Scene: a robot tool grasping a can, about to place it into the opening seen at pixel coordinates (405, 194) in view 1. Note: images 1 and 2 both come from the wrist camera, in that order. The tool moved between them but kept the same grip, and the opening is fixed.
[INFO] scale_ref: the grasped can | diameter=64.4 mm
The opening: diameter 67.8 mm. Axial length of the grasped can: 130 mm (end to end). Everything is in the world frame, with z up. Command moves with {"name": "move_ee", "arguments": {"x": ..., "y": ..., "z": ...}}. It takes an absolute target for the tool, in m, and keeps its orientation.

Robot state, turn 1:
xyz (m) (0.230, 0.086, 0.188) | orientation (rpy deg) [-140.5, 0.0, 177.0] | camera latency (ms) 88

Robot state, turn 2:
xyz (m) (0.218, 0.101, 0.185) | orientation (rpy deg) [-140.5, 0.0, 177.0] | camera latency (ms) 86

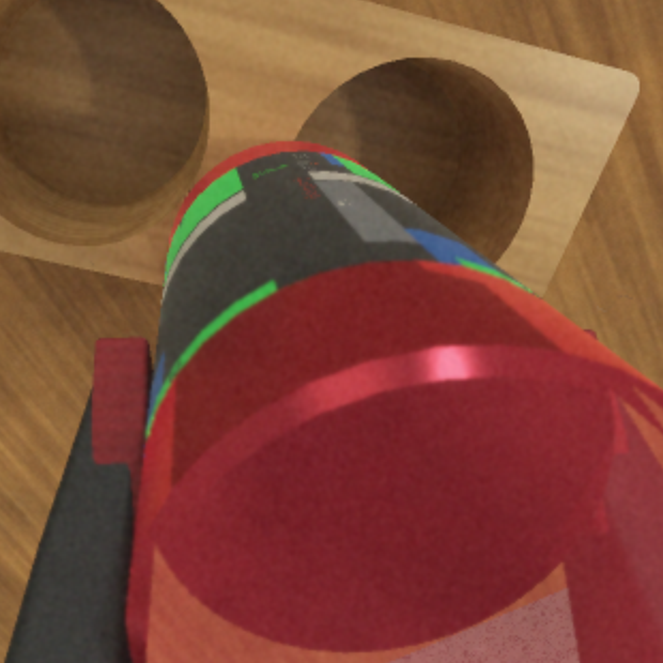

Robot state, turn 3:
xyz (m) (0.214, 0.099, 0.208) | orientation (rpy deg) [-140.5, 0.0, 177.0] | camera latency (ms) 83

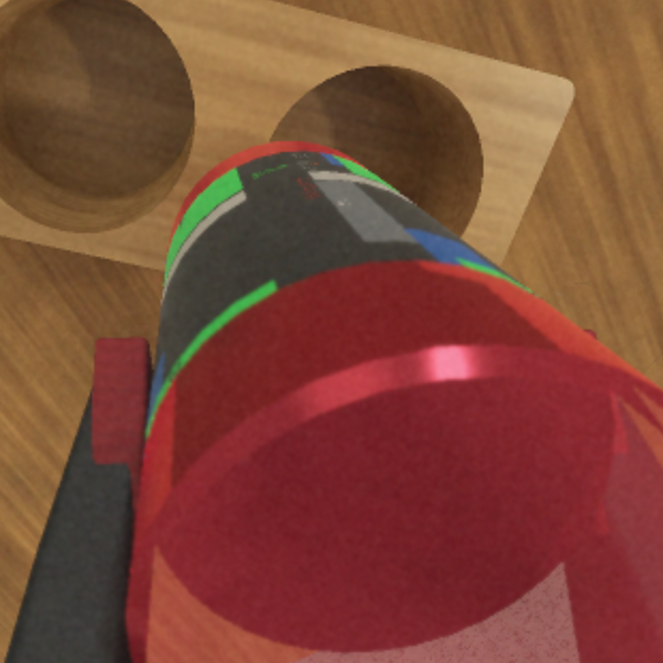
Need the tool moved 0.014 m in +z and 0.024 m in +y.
{"name": "move_ee", "arguments": {"x": 0.214, "y": 0.123, "z": 0.222}}
